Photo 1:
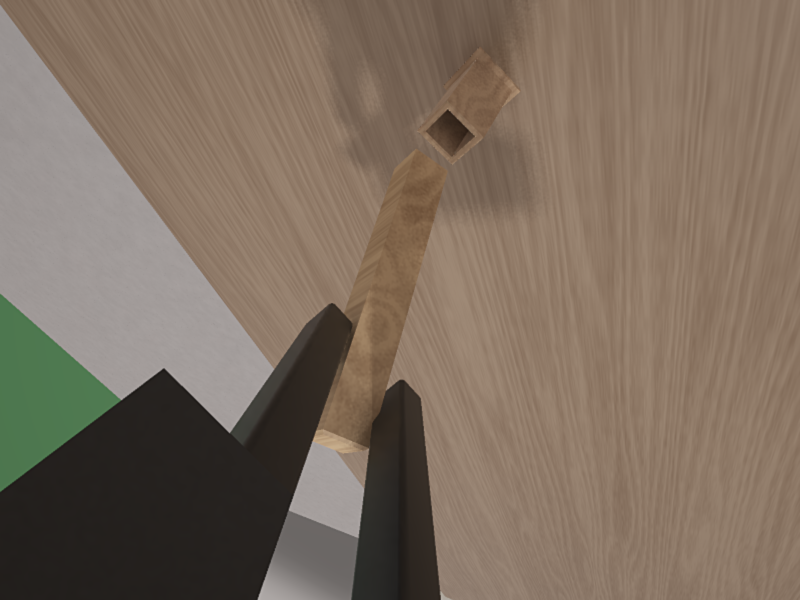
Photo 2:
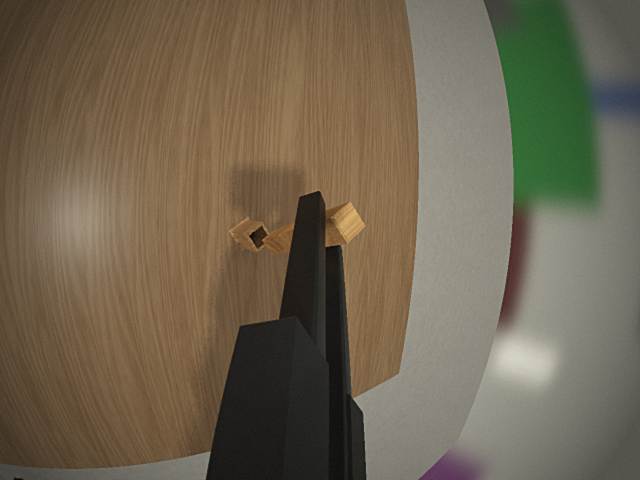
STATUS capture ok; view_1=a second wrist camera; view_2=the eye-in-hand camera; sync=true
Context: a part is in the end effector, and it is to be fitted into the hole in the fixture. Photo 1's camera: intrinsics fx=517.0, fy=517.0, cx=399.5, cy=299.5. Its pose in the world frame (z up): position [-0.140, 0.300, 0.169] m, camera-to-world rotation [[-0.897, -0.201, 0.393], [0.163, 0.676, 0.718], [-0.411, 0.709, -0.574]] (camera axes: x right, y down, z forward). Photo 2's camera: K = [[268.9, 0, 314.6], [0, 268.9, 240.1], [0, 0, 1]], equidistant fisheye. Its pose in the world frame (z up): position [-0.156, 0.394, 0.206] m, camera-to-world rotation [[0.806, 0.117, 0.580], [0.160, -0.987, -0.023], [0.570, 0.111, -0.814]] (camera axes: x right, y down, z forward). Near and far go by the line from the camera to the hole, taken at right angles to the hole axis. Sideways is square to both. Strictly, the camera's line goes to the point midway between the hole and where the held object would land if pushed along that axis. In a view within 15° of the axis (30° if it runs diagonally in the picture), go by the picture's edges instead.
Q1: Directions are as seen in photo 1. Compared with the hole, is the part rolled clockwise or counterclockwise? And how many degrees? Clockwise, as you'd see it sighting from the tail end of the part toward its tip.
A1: clockwise, 1°

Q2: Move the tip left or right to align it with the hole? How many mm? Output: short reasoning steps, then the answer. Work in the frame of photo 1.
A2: Tip at (421, 167), hole at (449, 134)
Gap along the axis ≈ 19.9 mm
Pushed straight in, it lands at (445, 132)
Its miss has a component of 4.2 px left
Scale that way ≈ 3.18 px/mm
Offset = 4.2 / 3.18 = 1.3 mm
Answer: right, 1.3 mm

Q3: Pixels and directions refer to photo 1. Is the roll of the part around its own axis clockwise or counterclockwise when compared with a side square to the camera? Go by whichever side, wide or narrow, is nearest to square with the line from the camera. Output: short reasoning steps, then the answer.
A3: Across its tip, its midline runs from (407, 158) to (434, 176)
Square to the camera, that would run from (405, 162) to (437, 173)
So it's rolled about 23° clockwise
Answer: clockwise
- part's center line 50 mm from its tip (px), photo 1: (375, 313)
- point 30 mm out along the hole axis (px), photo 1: (411, 190)
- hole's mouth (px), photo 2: (259, 237)
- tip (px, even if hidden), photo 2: (273, 242)
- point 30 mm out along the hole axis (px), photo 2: (279, 242)
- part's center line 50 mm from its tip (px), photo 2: (308, 232)
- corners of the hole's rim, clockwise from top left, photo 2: (249, 235), (262, 225), (270, 239), (257, 249)
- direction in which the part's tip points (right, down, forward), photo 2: [-0.48, 0.09, 0.87]
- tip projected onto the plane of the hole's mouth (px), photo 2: (261, 238)

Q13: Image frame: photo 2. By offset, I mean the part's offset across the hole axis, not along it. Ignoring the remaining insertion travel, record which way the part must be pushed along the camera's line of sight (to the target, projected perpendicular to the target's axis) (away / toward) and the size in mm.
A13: Toward, 1.2 mm
